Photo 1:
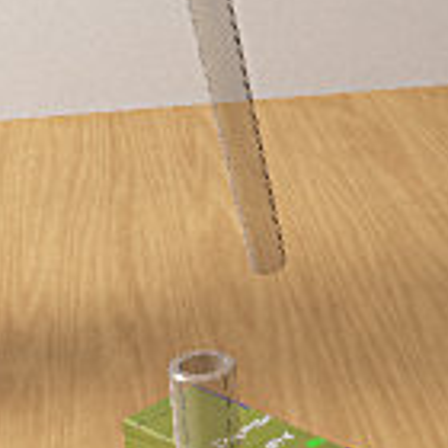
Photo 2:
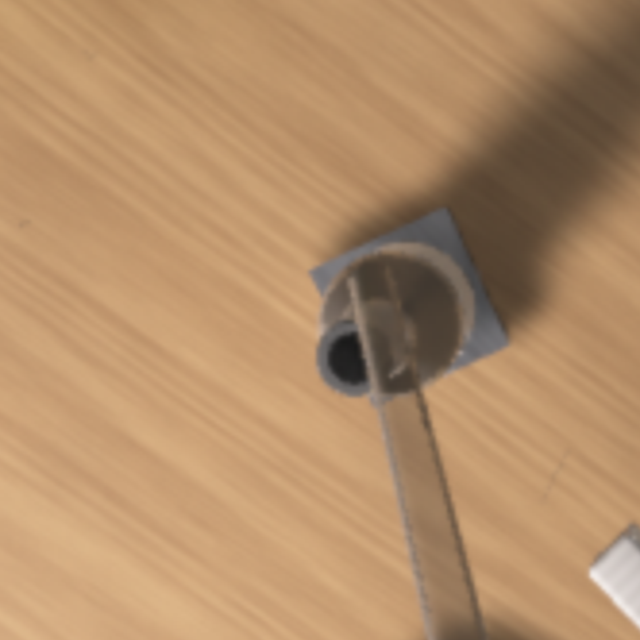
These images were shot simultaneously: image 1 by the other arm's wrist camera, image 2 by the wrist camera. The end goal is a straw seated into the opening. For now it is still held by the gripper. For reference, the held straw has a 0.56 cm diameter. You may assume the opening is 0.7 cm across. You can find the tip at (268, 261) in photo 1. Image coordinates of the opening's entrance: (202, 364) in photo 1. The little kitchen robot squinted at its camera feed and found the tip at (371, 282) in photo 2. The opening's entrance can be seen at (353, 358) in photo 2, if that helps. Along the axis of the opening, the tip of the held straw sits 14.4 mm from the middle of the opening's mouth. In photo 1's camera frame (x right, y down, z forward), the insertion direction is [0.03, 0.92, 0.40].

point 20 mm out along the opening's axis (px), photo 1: (192, 241)
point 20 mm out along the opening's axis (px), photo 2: (336, 374)
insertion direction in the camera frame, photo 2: [0.01, -0.20, 0.98]
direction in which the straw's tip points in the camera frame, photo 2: [-0.17, -0.50, 0.85]
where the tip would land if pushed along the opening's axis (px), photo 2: (382, 275)
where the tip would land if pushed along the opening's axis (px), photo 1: (273, 347)
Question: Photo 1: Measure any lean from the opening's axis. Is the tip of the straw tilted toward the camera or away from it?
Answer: away
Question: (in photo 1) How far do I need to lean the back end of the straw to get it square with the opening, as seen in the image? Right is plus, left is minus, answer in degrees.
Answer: 8°
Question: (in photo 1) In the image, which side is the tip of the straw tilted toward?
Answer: Right
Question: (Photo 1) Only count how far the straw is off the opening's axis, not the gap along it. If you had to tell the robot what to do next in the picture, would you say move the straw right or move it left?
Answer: I'd say move it left.
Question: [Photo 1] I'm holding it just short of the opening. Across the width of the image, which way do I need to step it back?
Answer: To the left.
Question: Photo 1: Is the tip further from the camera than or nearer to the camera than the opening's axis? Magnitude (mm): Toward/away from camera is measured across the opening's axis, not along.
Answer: further, 4.0 mm
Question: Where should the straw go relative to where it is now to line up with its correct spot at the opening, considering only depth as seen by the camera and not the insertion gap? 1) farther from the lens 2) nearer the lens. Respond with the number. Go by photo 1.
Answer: 2
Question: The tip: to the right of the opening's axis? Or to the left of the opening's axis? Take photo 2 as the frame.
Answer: right
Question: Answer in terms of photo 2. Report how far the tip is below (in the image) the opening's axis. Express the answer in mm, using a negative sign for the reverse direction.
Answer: -11.0
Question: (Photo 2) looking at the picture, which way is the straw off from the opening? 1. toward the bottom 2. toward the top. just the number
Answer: 2
